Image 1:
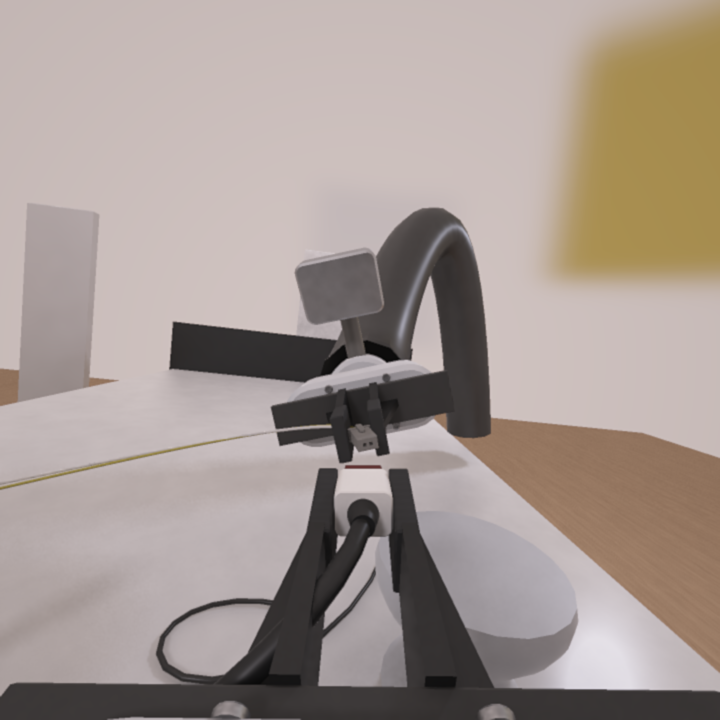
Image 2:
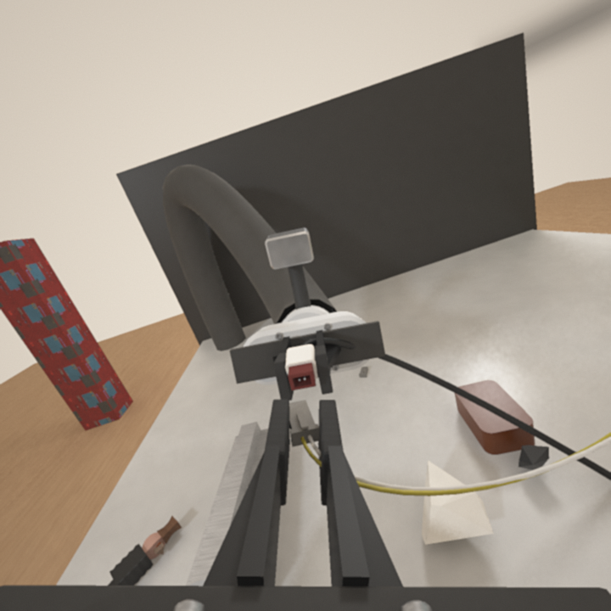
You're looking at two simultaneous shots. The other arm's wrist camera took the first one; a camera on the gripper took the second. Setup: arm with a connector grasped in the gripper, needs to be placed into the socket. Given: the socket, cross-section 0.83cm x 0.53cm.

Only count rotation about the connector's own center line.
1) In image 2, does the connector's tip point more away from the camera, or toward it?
Away

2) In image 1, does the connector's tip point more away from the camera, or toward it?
Toward

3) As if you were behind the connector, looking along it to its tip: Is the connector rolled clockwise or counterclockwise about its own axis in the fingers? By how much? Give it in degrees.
4 degrees counterclockwise
